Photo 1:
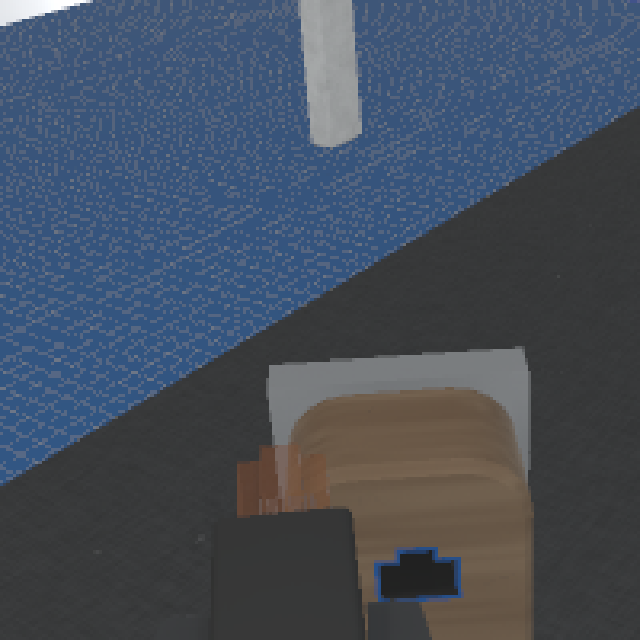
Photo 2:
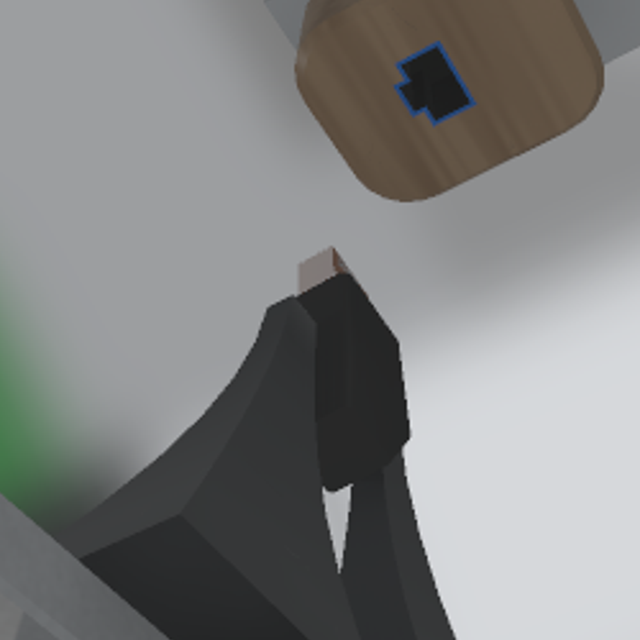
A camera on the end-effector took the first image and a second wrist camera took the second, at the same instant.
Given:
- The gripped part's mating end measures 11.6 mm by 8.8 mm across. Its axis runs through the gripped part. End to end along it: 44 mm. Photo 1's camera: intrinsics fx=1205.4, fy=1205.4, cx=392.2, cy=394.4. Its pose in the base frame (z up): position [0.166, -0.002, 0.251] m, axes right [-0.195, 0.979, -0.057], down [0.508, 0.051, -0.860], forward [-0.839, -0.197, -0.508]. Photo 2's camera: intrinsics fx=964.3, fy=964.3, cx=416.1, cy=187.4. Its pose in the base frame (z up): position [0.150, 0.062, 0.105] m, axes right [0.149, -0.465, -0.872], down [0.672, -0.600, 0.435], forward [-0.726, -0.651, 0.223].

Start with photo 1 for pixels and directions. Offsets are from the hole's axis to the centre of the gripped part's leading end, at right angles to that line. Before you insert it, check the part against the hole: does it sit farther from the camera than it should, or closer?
Closer
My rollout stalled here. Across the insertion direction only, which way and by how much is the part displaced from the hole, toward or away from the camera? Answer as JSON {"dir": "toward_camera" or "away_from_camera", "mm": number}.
{"dir": "toward_camera", "mm": 29.2}
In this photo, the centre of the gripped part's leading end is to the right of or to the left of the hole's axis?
left
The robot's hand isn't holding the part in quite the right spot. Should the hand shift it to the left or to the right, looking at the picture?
It should shift it to the right.
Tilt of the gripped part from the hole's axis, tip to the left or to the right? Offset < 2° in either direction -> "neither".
left
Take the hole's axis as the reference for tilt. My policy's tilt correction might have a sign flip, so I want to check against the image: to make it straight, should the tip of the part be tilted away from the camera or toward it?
The tip should be tilted away from the camera.
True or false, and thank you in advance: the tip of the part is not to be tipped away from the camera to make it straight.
False
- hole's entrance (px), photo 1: [418, 580]
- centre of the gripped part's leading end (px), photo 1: [283, 476]
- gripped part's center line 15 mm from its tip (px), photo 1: [287, 553]
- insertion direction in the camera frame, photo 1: [-0.04, -0.51, 0.86]
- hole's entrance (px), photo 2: [436, 84]
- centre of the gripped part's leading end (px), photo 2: [333, 279]
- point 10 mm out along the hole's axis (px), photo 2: [439, 111]
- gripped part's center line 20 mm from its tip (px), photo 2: [335, 346]
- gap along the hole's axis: 13.2 mm
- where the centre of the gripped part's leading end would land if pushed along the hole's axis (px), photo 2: [336, 236]
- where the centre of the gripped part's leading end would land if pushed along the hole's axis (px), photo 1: [287, 424]
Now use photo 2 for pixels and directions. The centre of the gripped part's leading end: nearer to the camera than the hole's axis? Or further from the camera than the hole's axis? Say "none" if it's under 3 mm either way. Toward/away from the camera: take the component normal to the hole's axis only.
further
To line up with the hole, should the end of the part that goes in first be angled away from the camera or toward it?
toward
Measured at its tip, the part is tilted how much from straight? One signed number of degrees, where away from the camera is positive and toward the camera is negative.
+6°
